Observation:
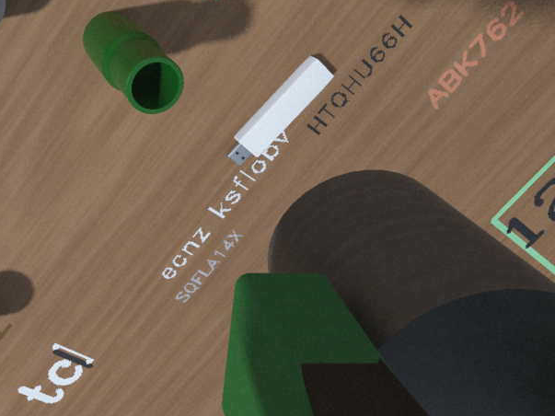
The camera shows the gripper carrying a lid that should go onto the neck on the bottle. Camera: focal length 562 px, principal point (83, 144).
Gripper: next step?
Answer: Tilt the lid's rear end 10° to the right and 3° toward the bottom of the picture, pivoting on its leading end. Shift the lid 4.9 mm toward the bottom of the picture. Then push it straight on.
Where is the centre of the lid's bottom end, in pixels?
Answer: (355, 250)
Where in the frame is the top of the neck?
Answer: (155, 86)
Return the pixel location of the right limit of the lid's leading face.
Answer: (444, 249)
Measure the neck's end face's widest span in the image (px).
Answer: 61 px
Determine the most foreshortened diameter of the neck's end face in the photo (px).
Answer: 54 px
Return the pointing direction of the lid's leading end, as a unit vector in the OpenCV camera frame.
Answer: [0.00, -0.36, 0.93]
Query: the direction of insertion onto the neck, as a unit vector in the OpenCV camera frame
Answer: [-0.18, -0.40, 0.90]
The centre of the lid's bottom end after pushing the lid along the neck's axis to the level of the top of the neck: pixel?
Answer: (158, 68)
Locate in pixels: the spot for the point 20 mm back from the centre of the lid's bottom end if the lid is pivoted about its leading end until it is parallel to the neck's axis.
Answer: (488, 372)
